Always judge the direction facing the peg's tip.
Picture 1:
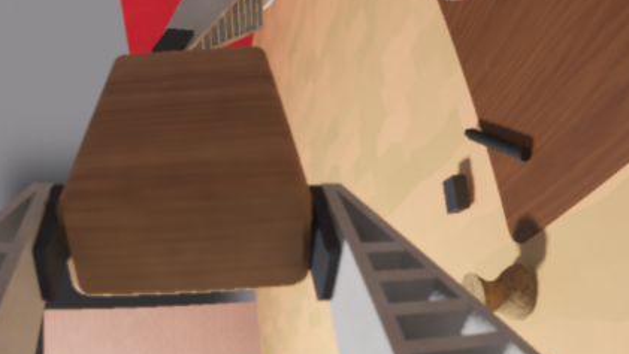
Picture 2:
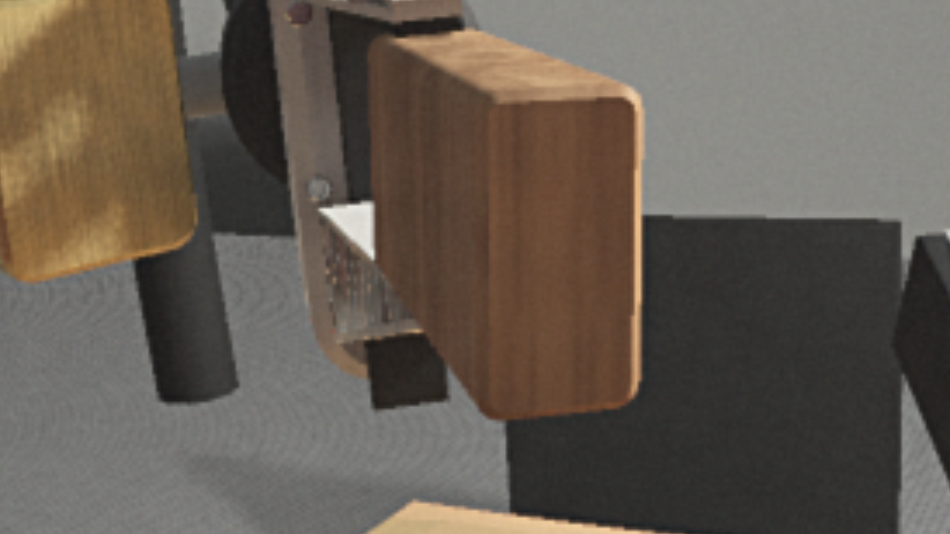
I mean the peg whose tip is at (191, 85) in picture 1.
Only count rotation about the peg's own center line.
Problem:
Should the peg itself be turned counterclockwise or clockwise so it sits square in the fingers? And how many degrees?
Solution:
4° counterclockwise

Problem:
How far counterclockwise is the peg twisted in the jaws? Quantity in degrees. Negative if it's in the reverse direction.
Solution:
-4
